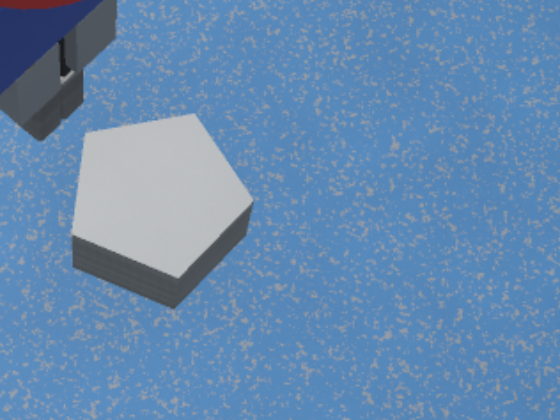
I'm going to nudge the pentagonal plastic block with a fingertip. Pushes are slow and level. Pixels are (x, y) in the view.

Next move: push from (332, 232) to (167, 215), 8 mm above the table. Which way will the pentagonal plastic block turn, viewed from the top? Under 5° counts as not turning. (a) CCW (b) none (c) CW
b
